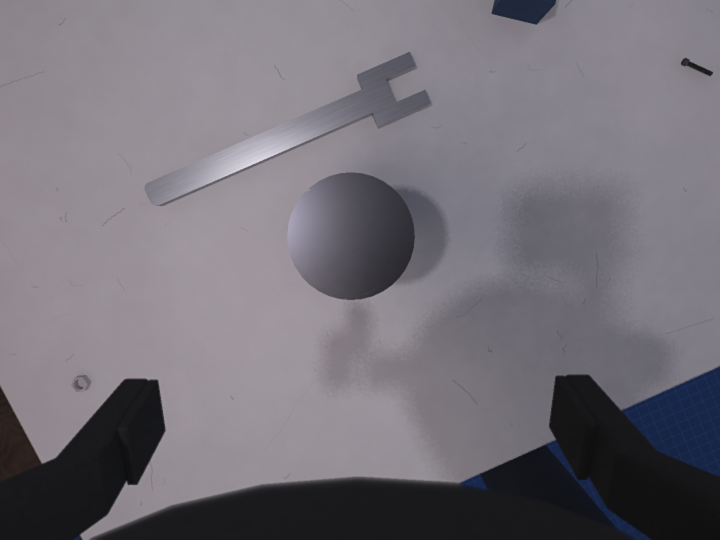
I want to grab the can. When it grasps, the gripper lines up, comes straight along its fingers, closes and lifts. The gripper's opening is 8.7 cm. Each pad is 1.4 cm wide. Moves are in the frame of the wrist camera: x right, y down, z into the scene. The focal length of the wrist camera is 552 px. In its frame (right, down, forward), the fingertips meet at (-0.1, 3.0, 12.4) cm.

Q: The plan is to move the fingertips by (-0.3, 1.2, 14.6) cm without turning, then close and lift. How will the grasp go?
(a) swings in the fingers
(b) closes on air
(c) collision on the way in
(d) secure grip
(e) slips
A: b

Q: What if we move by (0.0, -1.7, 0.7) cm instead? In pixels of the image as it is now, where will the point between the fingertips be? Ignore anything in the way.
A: (359, 323)

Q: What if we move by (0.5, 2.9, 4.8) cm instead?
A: (373, 457)

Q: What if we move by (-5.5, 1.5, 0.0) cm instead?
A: (110, 471)
